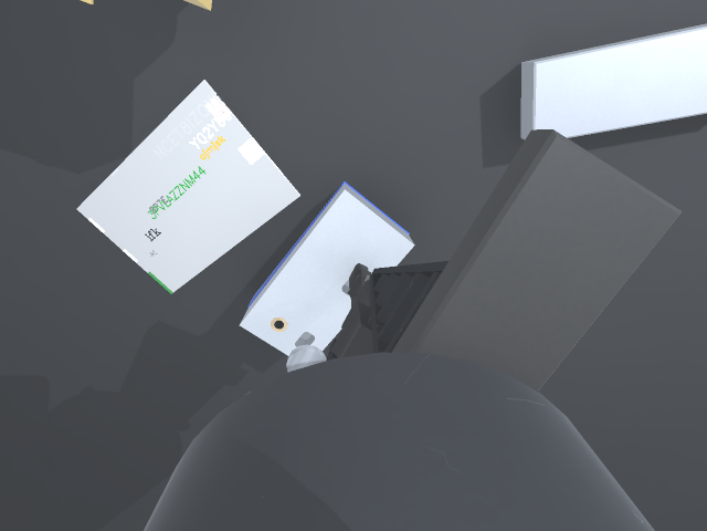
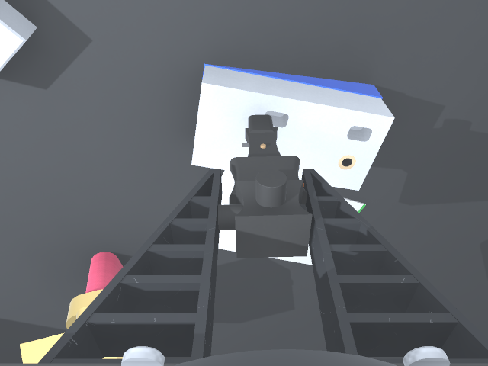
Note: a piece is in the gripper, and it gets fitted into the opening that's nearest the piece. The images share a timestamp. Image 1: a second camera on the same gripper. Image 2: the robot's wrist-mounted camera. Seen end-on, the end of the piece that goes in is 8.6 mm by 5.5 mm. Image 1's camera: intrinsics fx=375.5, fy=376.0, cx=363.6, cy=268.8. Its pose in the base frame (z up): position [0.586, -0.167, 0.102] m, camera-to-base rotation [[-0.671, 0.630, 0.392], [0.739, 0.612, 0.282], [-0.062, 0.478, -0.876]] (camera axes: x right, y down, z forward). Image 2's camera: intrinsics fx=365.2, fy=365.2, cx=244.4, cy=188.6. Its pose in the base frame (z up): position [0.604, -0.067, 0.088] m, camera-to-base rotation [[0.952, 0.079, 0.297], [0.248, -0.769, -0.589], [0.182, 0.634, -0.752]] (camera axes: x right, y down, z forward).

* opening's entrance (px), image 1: (352, 285)
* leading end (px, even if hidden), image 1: (358, 273)
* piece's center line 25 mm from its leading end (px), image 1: (361, 302)
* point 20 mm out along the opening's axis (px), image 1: (353, 307)
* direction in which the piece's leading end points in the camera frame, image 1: [-0.06, -0.37, 0.93]
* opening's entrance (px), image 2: (276, 119)
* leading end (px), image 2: (259, 121)
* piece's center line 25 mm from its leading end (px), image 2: (264, 158)
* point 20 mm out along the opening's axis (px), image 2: (280, 148)
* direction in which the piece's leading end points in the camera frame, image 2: [-0.02, -0.61, 0.79]
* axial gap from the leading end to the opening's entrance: 0.9 mm
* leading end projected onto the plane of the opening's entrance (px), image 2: (259, 120)
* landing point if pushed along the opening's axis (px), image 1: (358, 272)

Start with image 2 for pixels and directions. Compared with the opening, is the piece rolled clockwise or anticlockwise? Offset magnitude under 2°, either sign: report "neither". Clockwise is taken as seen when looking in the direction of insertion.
anticlockwise

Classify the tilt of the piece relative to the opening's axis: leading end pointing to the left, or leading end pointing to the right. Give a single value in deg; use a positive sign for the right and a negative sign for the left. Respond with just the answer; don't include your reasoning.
-1

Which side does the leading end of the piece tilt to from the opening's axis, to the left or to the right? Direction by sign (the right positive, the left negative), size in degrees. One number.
-1

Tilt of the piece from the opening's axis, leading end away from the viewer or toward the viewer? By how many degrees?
1° away

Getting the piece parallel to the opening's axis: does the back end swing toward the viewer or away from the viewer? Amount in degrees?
1° away

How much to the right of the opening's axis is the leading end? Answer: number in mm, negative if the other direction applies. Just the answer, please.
-5.9

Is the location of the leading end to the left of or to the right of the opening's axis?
left

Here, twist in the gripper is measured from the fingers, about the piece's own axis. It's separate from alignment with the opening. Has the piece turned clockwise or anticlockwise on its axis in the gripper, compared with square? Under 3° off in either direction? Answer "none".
none
